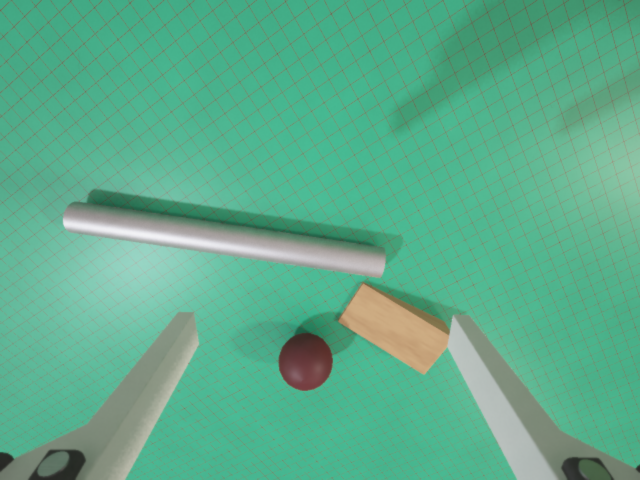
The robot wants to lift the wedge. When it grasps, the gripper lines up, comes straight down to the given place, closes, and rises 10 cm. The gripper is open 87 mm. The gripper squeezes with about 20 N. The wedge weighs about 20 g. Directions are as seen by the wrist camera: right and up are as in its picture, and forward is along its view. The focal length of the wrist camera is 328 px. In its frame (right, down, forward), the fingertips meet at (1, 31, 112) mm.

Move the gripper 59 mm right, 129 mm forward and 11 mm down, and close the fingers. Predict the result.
It slips out of the fingers as they lift.

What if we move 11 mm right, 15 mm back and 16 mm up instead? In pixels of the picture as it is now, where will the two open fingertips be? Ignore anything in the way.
(213, 288) and (505, 291)

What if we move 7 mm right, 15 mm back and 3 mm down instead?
(200, 353) and (492, 356)

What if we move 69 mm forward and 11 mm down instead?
(243, 314) and (400, 316)

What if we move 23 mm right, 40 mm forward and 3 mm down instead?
(278, 312) and (465, 314)
